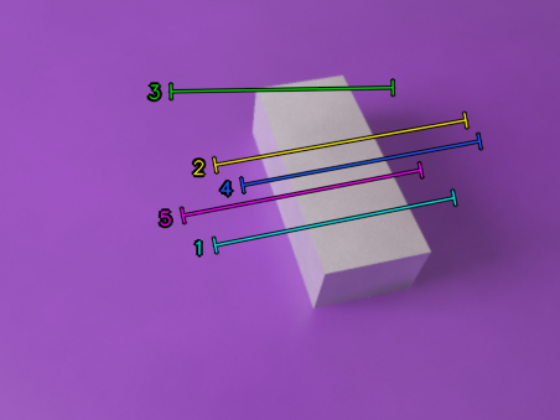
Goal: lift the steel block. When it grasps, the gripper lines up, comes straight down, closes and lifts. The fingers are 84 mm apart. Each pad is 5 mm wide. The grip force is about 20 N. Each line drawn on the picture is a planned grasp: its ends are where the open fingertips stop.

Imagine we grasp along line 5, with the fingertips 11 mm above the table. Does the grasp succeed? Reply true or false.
true
